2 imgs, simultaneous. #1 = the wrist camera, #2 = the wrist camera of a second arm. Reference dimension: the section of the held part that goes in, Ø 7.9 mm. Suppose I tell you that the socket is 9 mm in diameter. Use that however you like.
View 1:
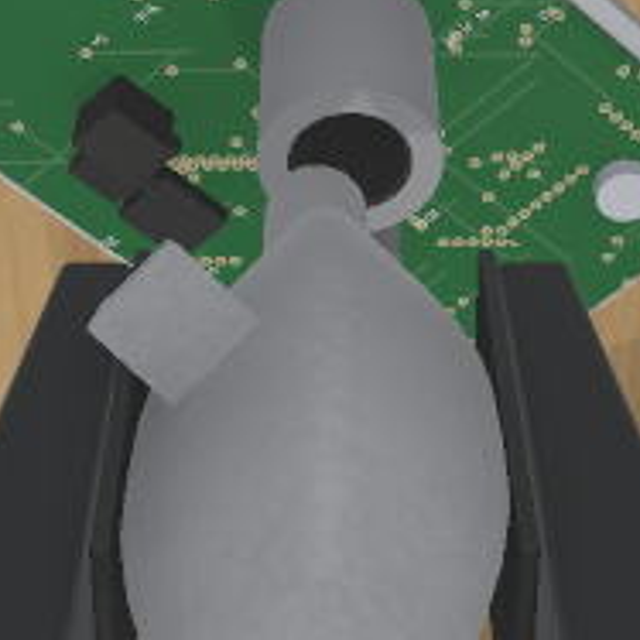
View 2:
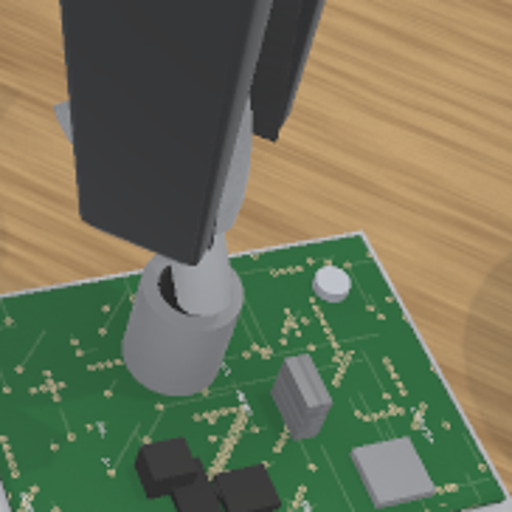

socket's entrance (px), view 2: (192, 287)
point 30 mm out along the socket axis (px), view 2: (238, 145)
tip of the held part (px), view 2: (205, 296)
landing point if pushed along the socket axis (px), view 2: (201, 308)

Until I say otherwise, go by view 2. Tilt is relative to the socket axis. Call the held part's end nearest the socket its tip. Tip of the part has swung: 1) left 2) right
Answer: 2

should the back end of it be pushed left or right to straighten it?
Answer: right
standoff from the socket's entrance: 2.8 mm

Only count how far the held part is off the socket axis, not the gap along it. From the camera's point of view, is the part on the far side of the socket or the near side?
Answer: The near side

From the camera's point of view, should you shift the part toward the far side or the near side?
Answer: The far side
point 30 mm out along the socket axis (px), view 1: (357, 473)

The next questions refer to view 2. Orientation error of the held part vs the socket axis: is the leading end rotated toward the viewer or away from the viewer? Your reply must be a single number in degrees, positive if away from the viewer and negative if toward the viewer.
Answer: -4
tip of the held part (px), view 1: (316, 212)
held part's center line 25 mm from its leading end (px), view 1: (315, 358)
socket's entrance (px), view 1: (350, 162)
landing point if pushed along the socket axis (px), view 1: (316, 187)

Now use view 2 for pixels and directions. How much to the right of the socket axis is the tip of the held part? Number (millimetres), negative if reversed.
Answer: +2.1

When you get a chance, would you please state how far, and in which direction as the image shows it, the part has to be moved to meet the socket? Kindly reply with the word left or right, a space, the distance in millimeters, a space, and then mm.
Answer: left 2.1 mm
